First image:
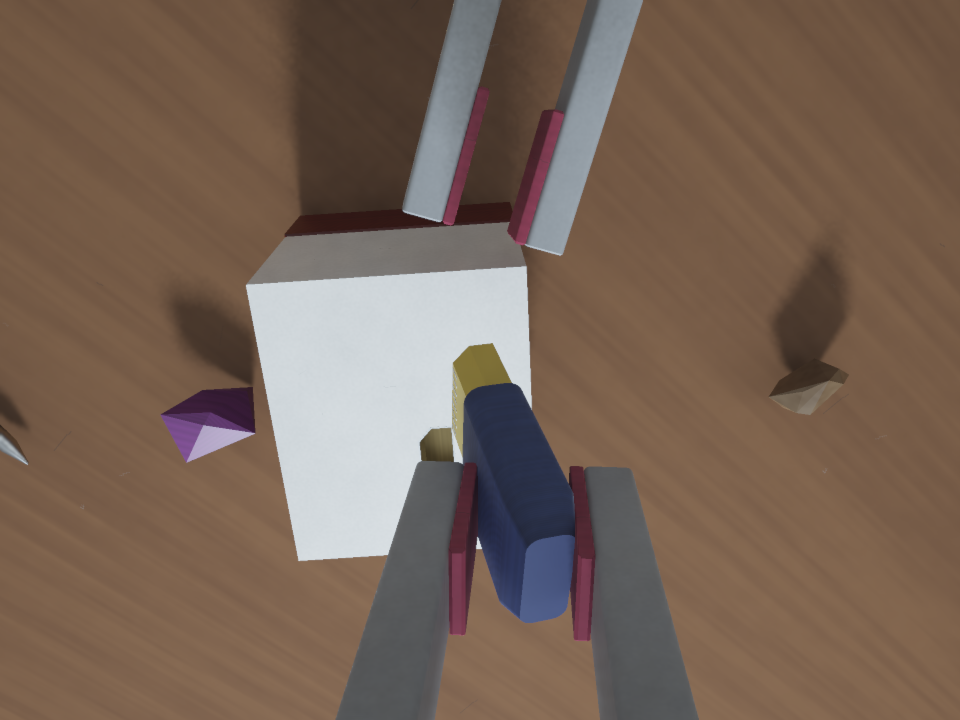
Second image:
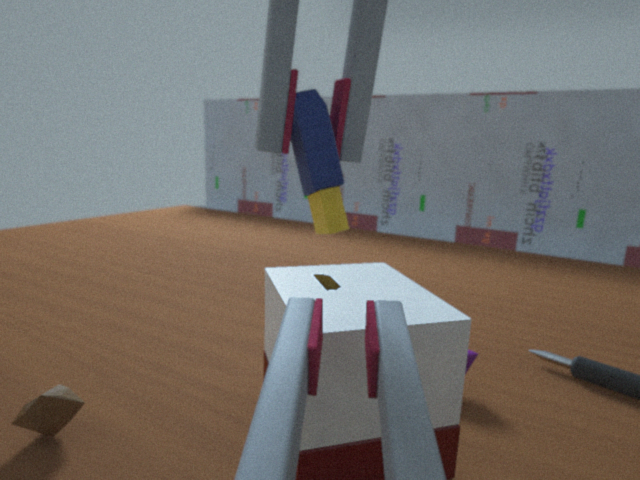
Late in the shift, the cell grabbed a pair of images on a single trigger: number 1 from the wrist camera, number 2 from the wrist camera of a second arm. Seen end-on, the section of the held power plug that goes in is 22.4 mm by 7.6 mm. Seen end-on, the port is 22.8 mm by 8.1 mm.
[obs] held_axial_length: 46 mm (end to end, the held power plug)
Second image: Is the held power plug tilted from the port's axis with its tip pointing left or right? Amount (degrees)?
right, 15 deg
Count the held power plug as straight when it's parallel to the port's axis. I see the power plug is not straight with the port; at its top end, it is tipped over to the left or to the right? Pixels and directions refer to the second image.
It is tipped to the left.
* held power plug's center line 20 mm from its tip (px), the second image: (319, 174)
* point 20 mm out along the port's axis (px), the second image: (328, 237)
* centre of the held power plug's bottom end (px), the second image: (332, 231)
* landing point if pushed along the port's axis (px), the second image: (329, 312)
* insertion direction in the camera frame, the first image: [-0.03, -0.40, 0.92]
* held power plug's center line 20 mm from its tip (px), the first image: (499, 461)
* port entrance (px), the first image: (438, 468)
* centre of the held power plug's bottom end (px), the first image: (471, 392)
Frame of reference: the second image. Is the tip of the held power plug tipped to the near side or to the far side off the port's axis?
near side
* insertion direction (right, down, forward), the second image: [-0.03, 0.98, 0.22]
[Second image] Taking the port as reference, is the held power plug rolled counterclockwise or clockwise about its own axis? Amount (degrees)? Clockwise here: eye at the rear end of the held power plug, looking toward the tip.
clockwise, 4 deg
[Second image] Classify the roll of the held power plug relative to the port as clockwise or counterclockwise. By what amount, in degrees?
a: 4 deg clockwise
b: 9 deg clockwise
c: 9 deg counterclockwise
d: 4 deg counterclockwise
a
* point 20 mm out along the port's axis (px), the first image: (436, 516)
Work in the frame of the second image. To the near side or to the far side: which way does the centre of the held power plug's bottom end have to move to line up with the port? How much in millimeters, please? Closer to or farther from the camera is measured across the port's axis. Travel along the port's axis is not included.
far side, 36.3 mm
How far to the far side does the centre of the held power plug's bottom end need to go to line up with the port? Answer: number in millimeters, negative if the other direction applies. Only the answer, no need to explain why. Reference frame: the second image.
36.3
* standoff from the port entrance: 30.0 mm
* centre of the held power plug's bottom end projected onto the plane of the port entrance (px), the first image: (469, 335)
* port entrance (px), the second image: (327, 281)
